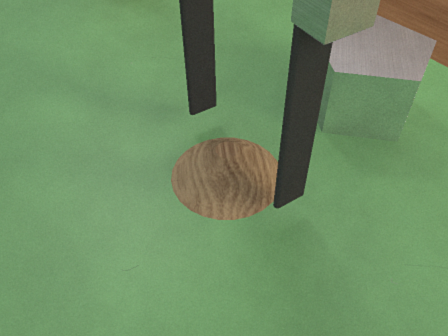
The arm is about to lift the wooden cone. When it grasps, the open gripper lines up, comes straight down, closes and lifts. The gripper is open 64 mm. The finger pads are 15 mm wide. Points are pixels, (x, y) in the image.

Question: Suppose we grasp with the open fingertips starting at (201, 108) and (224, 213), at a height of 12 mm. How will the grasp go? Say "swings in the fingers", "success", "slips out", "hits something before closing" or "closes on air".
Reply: slips out
